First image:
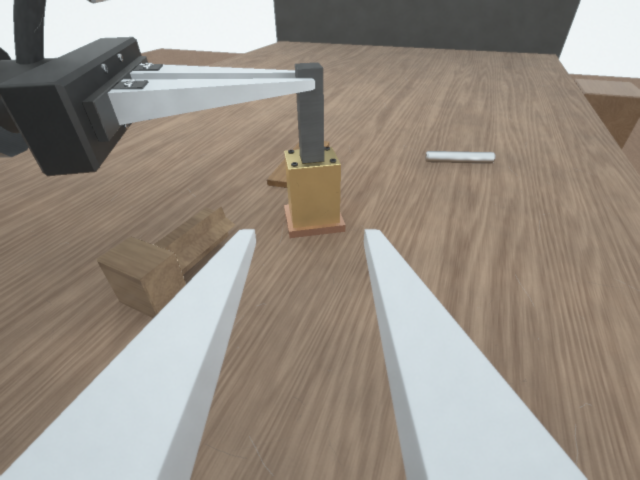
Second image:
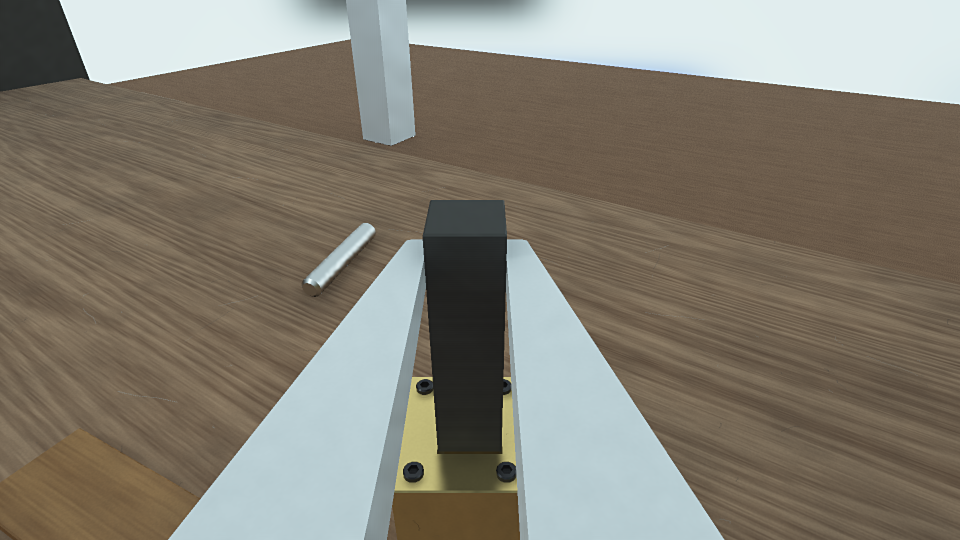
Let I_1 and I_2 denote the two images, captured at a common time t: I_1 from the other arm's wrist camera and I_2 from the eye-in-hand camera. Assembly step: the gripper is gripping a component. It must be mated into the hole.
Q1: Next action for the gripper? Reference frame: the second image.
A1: It's lined up and straight, so push it straight in.
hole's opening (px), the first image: (311, 158)
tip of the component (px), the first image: (311, 158)
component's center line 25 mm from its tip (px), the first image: (310, 128)
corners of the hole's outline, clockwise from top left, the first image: (299, 154), (320, 152), (324, 162), (302, 164)
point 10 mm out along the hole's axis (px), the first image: (311, 146)
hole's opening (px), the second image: (470, 427)
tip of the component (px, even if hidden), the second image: (470, 427)
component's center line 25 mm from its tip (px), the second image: (469, 363)
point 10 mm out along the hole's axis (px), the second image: (469, 403)
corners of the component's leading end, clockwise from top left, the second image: (443, 405), (498, 405), (499, 451), (439, 451)
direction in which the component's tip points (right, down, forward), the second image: [0.00, 0.85, 0.52]
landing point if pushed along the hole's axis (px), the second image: (470, 427)
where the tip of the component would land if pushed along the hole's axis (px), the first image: (311, 158)
